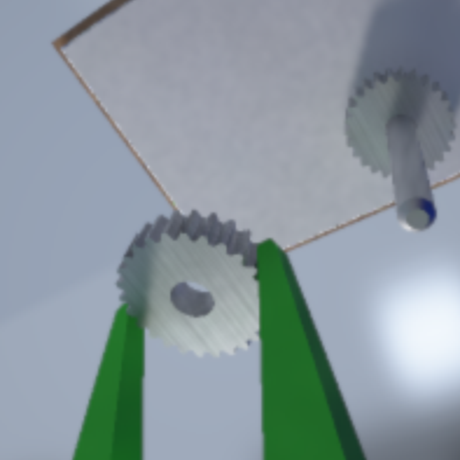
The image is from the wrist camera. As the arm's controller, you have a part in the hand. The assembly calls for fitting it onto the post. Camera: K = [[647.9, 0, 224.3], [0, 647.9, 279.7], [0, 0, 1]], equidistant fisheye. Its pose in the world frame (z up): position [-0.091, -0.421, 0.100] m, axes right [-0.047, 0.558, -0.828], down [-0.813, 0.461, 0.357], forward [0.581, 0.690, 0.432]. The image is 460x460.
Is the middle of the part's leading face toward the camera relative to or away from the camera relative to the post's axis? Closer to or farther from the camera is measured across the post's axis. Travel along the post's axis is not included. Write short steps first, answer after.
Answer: Leading end at (202, 274), post at (417, 219)
Gap along the axis ≈ 13.4 mm
Pushed straight on, it lands at (214, 237)
Its miss has a component of 36.7 px away from the camera
Scale that way ≈ 4.24 px/mm
Offset = 36.7 / 4.24 = 8.7 mm
Final answer: Away
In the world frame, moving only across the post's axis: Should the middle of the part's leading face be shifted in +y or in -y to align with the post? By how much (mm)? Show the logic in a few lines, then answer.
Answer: Move right ≈ 40.7 mm, along [-0.20, 0.51, -0.84]
Move away from the camera ≈ -8.7 mm, along [-0.31, 0.78, 0.54]
y: 40.7 × 0.51 + -8.7 × 0.78 = 14.0 mm
Final answer: +y, 14.0 mm
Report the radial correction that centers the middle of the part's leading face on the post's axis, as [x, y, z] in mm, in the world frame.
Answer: [-5.4, 13.8, -38.9]
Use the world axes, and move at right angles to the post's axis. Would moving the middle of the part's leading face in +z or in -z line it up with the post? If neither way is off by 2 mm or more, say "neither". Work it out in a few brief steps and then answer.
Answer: Move right ≈ 40.7 mm, along [-0.20, 0.51, -0.84]
Move away from the camera ≈ -8.7 mm, along [-0.31, 0.78, 0.54]
z: 40.7 × -0.84 + -8.7 × 0.54 = -38.9 mm
Final answer: -z
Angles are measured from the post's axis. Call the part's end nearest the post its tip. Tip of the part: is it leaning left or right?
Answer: Right.
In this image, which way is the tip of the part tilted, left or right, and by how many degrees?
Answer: Right, 4 degrees
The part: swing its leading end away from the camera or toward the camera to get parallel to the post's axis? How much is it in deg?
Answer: Away, 3°
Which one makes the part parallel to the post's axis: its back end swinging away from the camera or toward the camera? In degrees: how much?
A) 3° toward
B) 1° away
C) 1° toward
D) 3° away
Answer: A
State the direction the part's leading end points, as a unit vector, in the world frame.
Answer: [0.93, 0.36, -0.08]
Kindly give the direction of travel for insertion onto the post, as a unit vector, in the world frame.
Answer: [0.93, 0.37, 0.00]
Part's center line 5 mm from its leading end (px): (195, 291)
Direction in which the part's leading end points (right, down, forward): [0.23, -0.62, 0.75]
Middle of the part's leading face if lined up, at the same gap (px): (423, 257)
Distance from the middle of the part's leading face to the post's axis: 41.6 mm
